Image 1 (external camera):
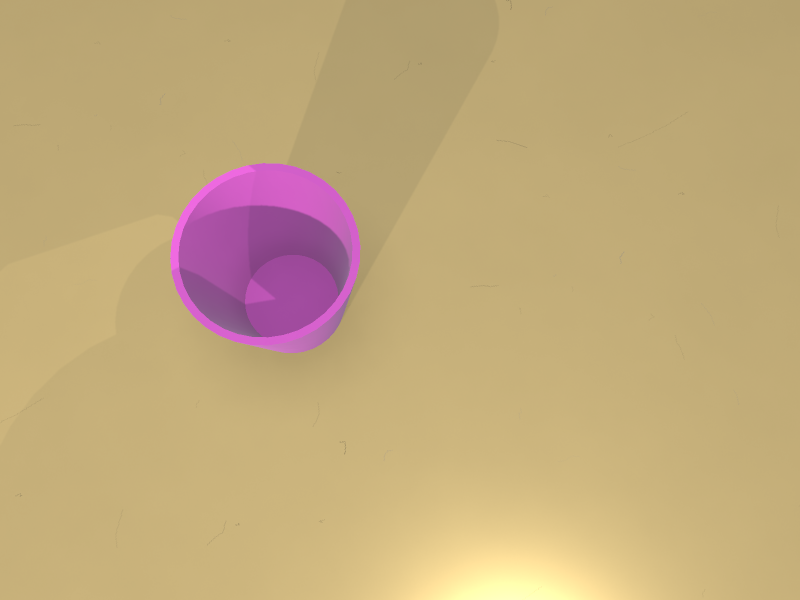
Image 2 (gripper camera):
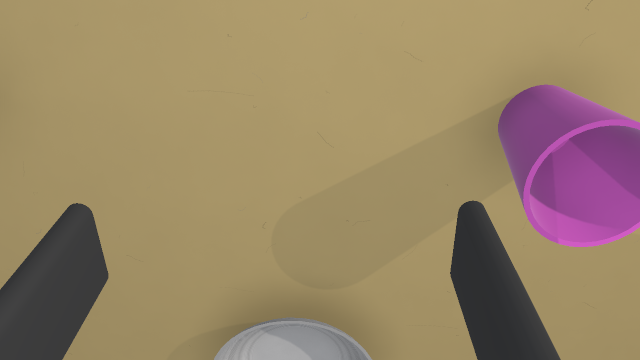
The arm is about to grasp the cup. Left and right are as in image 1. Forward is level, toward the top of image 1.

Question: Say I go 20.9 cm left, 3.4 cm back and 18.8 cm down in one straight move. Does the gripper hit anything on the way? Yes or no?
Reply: No
